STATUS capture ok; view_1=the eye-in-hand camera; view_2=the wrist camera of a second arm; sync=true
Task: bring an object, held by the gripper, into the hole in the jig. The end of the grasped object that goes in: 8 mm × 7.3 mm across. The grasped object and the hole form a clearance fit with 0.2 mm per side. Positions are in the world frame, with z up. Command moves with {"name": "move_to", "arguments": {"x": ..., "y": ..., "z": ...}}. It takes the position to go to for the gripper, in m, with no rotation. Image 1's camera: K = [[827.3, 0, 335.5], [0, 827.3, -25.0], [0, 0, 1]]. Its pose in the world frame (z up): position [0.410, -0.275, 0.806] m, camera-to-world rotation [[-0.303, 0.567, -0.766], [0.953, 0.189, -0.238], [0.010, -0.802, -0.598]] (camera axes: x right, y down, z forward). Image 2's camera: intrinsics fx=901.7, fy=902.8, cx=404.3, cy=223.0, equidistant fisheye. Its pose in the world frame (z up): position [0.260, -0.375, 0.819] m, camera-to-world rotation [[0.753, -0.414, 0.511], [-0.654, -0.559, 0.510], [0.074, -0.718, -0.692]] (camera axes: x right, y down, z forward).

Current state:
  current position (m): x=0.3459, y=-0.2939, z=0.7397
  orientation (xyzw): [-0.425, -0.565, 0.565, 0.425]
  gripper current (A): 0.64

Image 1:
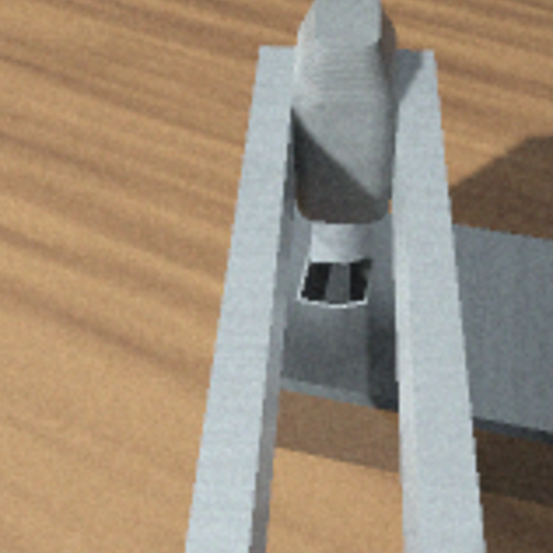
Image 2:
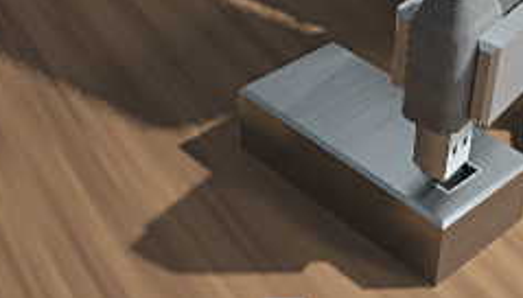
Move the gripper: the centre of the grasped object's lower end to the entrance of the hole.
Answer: {"name": "move_to", "arguments": {"x": 0.3489, "y": -0.2935, "z": 0.7362}}
